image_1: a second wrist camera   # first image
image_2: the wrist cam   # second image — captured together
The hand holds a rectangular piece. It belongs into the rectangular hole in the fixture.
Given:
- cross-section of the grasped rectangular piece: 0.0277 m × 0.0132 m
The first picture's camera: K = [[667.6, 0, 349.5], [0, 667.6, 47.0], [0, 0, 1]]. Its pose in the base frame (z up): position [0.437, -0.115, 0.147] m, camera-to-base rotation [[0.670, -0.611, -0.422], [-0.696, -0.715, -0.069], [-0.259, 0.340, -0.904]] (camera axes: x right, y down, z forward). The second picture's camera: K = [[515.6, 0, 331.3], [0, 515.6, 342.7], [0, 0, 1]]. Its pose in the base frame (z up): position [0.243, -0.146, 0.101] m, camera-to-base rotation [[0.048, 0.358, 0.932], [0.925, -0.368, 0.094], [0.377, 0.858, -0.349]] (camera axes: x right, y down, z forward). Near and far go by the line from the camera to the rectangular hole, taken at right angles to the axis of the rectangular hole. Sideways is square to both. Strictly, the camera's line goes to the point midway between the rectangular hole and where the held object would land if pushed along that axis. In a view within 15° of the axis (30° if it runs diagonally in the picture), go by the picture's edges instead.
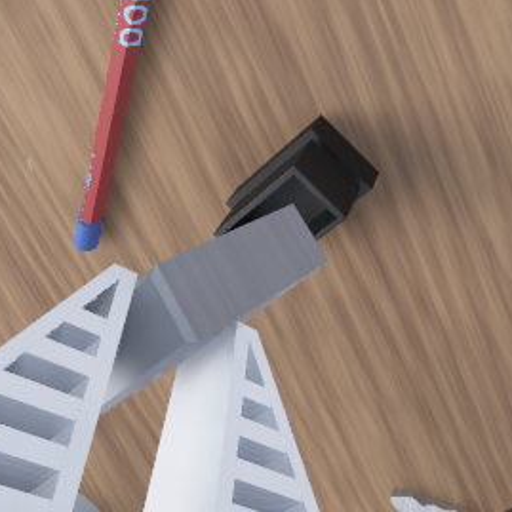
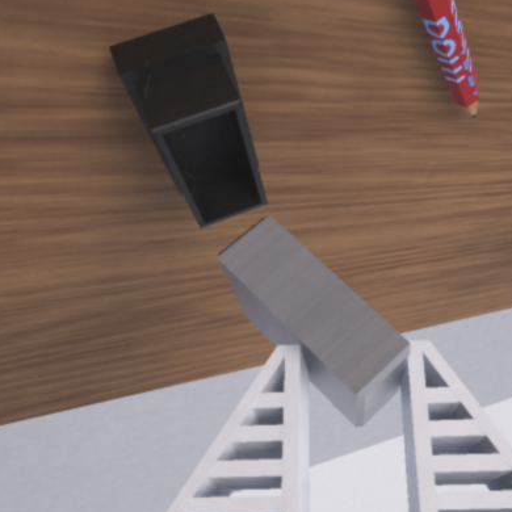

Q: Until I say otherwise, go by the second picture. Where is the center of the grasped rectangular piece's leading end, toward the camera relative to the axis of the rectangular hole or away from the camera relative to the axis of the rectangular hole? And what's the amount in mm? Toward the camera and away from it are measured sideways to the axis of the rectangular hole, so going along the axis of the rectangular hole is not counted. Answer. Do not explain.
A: away, 8 mm

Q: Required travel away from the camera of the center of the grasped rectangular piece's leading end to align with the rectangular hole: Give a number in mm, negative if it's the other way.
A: -8

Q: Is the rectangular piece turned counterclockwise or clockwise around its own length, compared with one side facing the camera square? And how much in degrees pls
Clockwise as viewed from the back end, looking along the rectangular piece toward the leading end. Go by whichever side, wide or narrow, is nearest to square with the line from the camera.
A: clockwise, 13°

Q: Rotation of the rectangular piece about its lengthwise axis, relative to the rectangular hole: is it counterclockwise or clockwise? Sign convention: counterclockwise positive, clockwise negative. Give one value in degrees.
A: 0

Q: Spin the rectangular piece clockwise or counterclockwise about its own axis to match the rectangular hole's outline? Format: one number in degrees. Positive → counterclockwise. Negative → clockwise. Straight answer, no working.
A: 0

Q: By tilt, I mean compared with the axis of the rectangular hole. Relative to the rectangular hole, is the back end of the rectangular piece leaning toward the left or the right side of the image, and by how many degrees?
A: Toward the right side, 22 degrees

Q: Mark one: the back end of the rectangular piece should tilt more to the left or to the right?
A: left
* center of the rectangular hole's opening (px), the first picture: (276, 227)
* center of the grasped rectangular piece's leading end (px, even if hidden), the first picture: (270, 263)
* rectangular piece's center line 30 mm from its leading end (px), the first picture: (165, 321)
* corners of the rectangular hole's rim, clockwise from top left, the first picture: (219, 236), (293, 174), (337, 218), (260, 276)
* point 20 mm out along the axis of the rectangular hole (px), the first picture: (242, 282)
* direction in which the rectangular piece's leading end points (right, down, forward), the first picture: [0.49, -0.04, 0.87]
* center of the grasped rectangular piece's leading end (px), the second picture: (253, 267)
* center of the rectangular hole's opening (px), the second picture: (218, 173)
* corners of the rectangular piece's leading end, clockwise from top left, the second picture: (218, 253), (262, 218), (279, 278), (245, 308)
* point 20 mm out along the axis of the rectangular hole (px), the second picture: (248, 247)
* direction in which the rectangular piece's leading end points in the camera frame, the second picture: [-0.69, -0.67, 0.28]
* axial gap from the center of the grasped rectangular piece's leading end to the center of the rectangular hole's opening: 20 mm
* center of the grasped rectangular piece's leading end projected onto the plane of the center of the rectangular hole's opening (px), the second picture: (225, 198)
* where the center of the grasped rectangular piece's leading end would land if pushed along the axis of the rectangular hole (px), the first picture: (300, 211)

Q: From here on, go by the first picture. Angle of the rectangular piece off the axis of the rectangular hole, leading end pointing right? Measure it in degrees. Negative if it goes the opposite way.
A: 20

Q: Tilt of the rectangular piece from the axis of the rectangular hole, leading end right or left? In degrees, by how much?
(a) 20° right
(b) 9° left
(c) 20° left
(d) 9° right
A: a
